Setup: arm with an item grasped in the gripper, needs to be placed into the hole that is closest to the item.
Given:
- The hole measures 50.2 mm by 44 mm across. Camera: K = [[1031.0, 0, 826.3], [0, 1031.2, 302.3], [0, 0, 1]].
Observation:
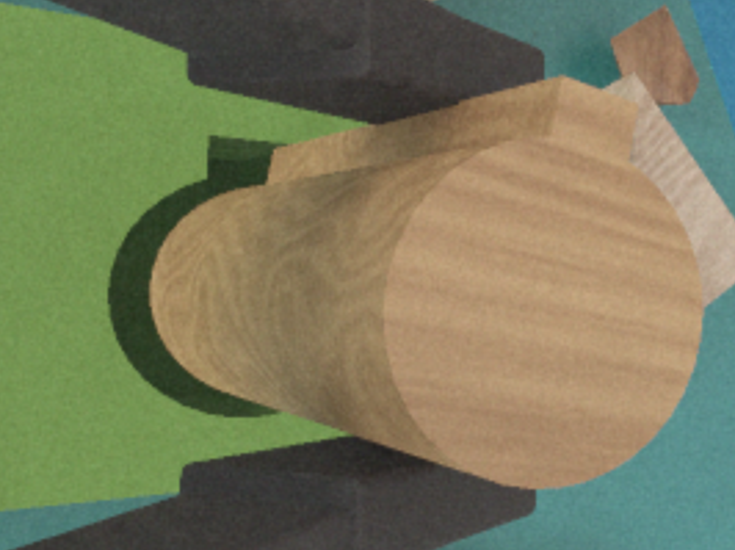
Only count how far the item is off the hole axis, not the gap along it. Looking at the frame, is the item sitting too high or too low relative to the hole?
Too high

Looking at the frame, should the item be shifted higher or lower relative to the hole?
Lower
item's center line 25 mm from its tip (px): (321, 296)

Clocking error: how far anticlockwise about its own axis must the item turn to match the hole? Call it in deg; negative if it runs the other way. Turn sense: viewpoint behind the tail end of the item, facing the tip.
10

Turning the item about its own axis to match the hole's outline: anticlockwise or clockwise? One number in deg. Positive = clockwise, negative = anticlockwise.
-10
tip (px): (274, 292)

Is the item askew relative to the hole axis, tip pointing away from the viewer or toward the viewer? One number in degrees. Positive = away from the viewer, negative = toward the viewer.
0

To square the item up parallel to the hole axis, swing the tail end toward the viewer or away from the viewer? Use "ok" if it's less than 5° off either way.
ok
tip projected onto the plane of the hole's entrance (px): (272, 292)

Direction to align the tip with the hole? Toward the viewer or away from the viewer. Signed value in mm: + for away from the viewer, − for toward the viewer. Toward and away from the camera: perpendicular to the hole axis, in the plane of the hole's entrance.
-2.9
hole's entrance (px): (254, 296)
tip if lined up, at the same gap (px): (256, 296)
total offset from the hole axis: 3.1 mm
